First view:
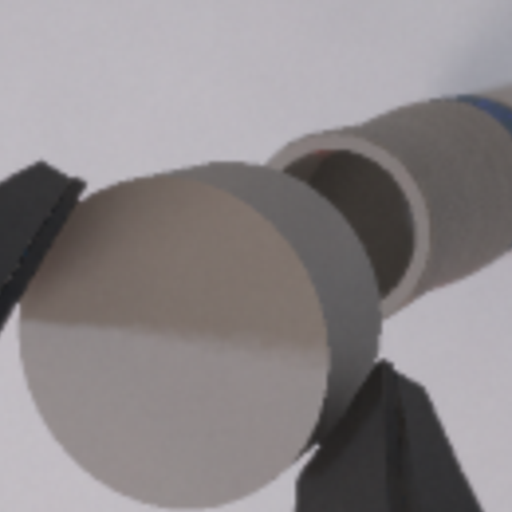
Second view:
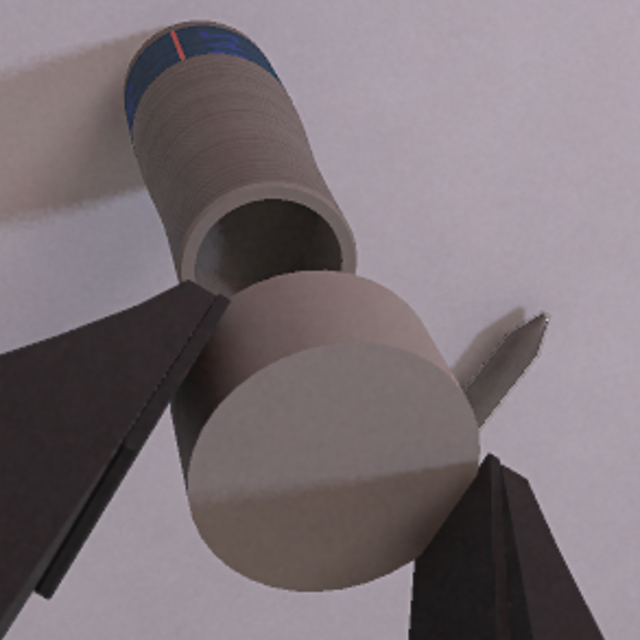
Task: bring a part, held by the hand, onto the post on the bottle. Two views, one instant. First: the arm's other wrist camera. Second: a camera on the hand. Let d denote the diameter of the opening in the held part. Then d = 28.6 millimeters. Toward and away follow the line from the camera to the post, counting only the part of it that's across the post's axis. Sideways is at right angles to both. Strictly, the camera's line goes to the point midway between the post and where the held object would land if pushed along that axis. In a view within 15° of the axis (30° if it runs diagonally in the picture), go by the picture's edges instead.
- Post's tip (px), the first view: (335, 232)
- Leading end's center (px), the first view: (235, 313)
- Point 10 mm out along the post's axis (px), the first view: (310, 242)
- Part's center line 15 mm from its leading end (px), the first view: (177, 341)
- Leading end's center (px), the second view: (307, 391)
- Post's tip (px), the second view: (269, 267)
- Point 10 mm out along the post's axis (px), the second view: (281, 297)
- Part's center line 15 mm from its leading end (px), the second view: (333, 460)
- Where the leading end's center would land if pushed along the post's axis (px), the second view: (252, 249)
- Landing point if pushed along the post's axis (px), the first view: (351, 258)
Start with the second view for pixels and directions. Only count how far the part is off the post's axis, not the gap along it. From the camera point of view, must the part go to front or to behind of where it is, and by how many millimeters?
To behind, 3.8 mm
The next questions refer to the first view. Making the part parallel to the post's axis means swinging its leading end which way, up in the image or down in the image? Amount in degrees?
0°
